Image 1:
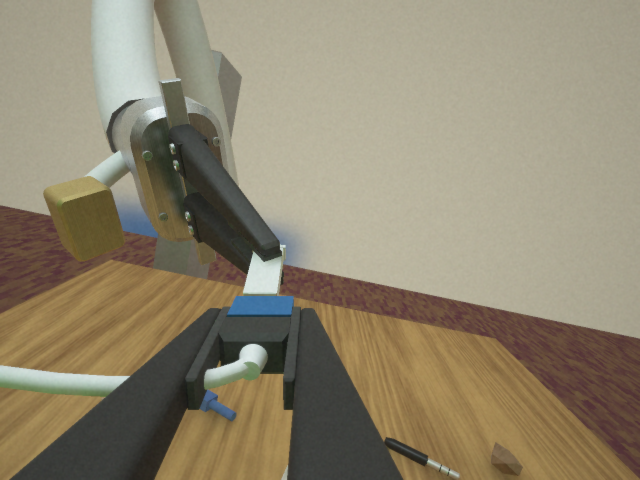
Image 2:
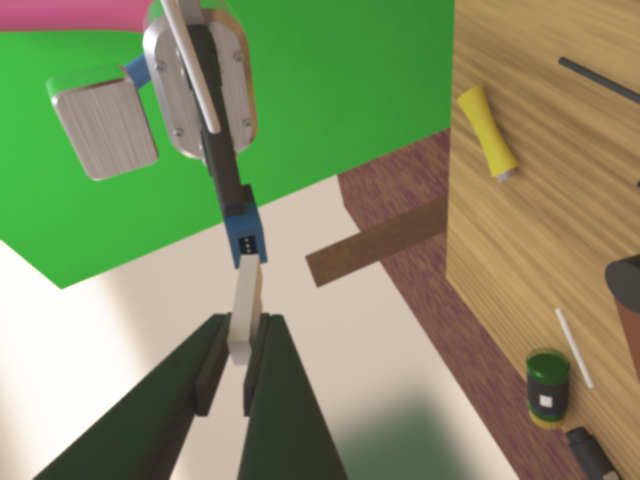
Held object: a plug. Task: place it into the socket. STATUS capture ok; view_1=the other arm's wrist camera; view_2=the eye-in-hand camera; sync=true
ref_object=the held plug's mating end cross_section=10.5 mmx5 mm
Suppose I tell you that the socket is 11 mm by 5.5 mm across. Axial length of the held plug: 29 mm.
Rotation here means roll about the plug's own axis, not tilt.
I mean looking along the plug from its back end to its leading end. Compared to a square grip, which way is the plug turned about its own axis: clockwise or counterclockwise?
Counterclockwise
